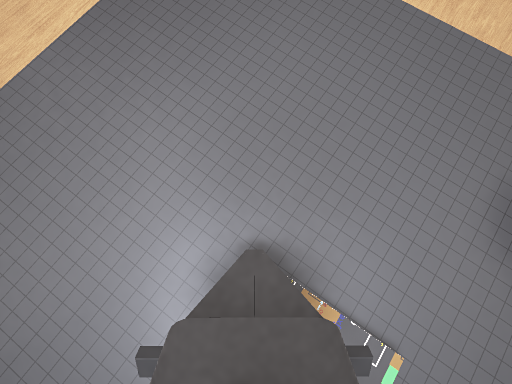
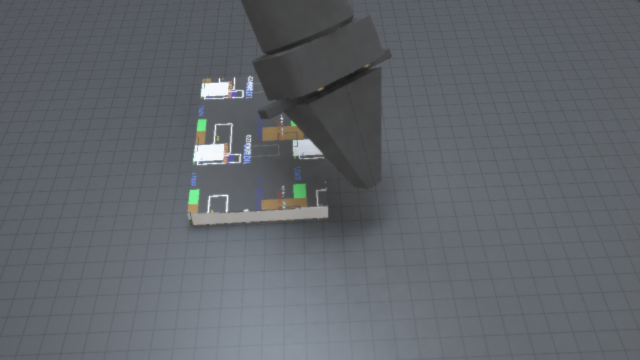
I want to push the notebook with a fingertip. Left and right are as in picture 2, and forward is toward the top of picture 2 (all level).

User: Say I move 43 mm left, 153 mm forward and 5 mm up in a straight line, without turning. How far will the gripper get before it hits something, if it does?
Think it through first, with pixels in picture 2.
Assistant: Path of the gripper's tip: [368, 185] to [303, 39]
Height above the table: 26 mm to 31 mm
Nothing is in the way.
Answer: All the way
